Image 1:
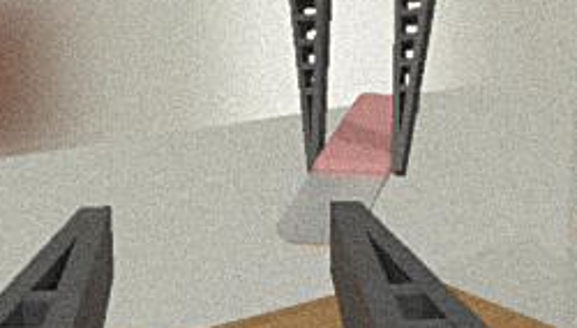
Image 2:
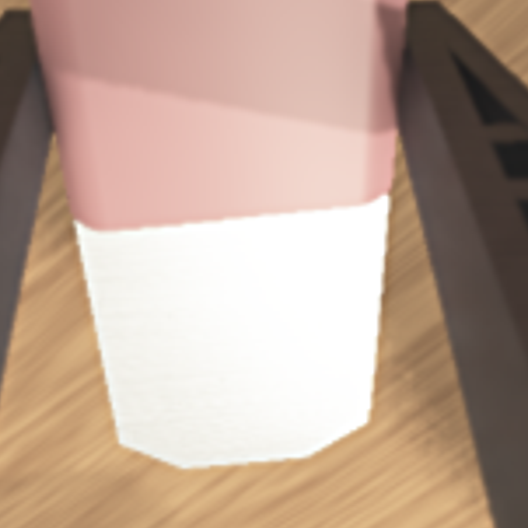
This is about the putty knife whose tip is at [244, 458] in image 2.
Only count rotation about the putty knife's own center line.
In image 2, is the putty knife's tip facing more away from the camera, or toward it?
Away
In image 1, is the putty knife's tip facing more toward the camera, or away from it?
Toward
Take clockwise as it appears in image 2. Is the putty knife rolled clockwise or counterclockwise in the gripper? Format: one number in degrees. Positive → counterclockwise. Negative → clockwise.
4.0
